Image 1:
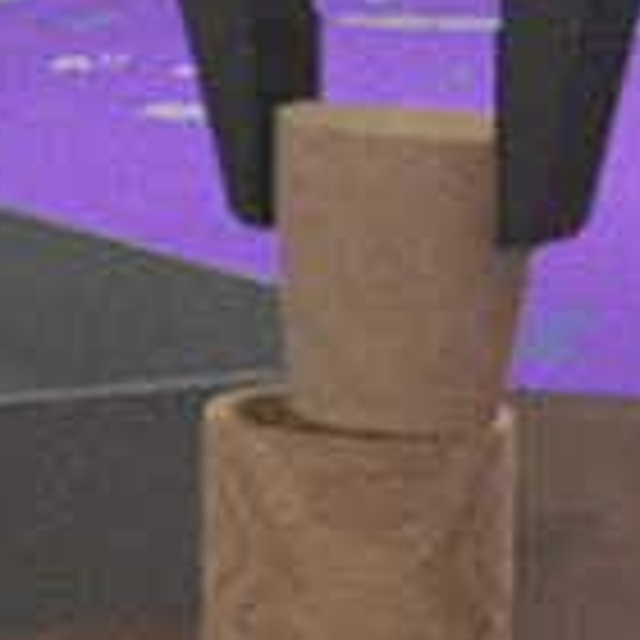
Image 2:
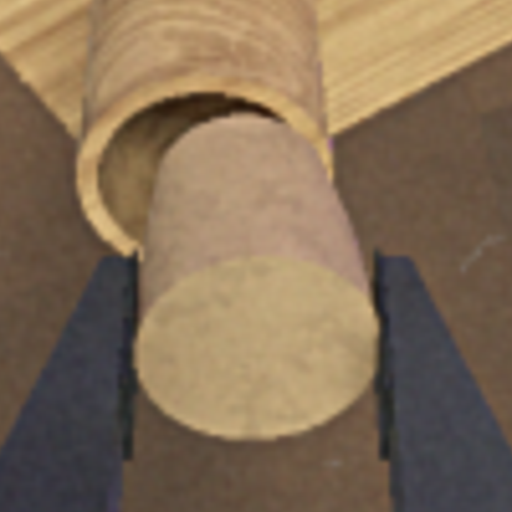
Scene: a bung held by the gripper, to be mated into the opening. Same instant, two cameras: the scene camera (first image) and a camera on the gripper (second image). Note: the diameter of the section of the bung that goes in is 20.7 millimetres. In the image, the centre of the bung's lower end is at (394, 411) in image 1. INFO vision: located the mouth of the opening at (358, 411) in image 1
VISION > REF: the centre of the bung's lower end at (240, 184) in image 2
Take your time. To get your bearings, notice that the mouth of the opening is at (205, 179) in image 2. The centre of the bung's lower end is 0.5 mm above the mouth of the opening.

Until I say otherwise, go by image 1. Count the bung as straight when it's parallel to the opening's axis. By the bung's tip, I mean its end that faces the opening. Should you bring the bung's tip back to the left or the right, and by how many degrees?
The right, 3°

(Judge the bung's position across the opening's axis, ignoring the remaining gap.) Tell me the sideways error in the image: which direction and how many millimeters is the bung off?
Right, 2.9 mm

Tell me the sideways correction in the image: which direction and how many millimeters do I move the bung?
Left, 2.9 mm

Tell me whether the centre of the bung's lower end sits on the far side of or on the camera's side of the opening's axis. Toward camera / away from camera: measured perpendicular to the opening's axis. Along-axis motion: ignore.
Camera's side

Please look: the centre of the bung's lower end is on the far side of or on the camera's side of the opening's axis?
Camera's side
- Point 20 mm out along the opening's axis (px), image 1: (362, 172)
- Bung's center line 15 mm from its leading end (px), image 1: (405, 231)
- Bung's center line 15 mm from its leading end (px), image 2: (251, 283)
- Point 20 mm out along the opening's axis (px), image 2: (206, 316)
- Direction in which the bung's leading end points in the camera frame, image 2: [-0.07, -0.60, 0.80]
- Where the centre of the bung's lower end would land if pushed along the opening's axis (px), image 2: (240, 181)
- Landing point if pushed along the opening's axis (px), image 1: (394, 417)
